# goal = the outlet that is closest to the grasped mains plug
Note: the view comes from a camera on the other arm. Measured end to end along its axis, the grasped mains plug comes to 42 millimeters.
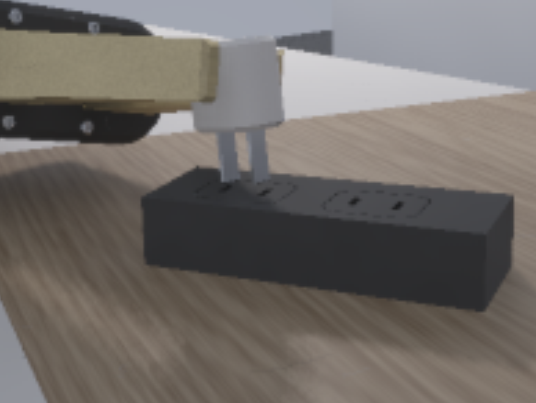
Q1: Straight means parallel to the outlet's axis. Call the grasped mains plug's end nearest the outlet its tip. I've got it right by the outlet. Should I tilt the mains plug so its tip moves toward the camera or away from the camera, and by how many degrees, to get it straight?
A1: Tip away from the camera, 8°

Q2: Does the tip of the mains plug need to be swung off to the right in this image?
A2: No.

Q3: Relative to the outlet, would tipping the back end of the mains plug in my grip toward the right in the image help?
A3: Yes
